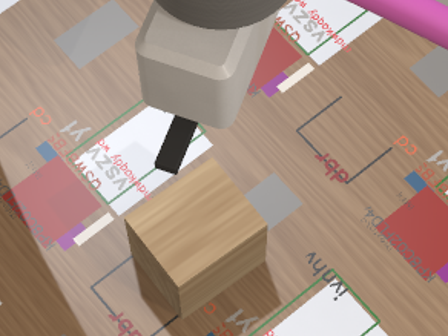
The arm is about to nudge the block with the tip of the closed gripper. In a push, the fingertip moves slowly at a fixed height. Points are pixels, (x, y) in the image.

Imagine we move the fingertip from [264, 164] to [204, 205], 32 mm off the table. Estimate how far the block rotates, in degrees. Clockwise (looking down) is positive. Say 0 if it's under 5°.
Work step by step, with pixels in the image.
In the image, it goes mostly left.
The center of mass is at [197, 239].
The push's line passes above the center of mass.
Pushing left, above the center of mass, turns it counterclockwise.
Answer: -16
